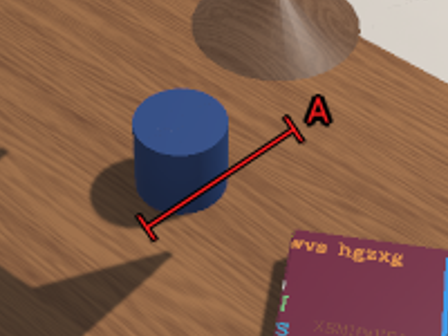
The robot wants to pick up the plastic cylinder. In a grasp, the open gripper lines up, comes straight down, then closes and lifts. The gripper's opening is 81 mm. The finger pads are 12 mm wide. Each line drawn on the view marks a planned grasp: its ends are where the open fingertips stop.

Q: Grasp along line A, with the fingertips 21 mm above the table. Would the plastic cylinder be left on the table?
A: Yes
